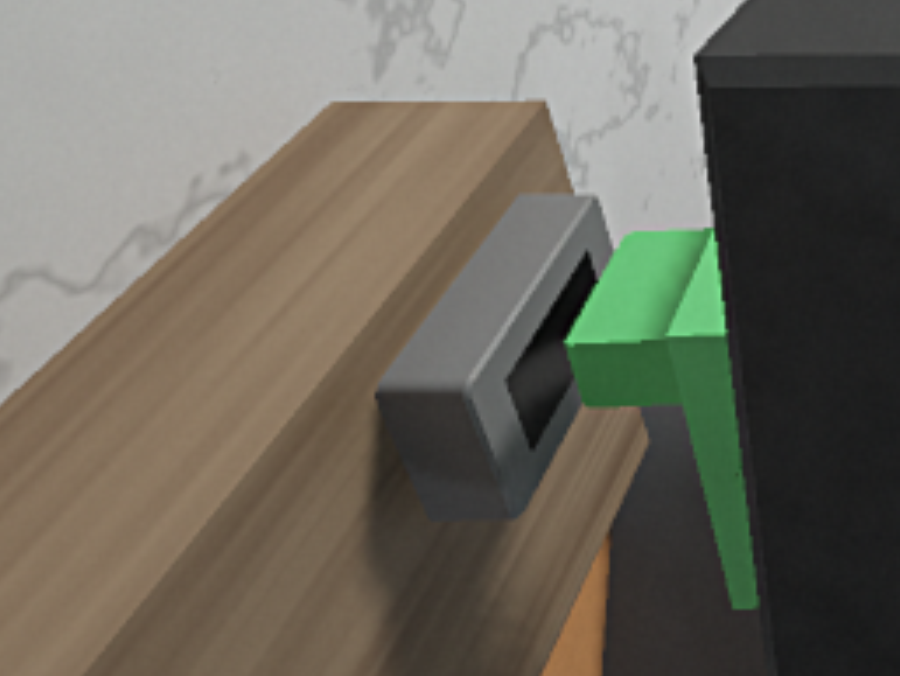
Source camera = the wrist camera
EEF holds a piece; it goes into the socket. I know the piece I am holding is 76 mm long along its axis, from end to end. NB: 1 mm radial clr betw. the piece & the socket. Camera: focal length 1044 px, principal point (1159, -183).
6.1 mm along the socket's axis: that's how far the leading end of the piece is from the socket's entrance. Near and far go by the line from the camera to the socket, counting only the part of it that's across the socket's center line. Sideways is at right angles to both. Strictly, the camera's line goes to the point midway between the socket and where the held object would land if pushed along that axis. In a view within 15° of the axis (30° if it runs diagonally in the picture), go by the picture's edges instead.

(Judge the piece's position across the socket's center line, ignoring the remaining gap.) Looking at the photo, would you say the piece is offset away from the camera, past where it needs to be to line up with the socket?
No
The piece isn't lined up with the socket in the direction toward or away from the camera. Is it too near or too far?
Too near
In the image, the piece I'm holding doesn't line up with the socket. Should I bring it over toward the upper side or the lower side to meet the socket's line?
lower
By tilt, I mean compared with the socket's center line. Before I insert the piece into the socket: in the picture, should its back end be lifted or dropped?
Dropped
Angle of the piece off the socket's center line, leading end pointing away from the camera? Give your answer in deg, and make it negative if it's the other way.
-2
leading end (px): (604, 316)
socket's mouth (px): (561, 345)
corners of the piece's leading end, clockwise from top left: (623, 236), (638, 293), (582, 404), (564, 343)
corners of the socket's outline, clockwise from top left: (587, 247), (608, 316), (531, 453), (504, 380)
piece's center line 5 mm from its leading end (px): (654, 314)
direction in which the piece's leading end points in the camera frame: [-1.00, 0.03, -0.06]
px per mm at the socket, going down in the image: 10.9
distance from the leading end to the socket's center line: 5.5 mm
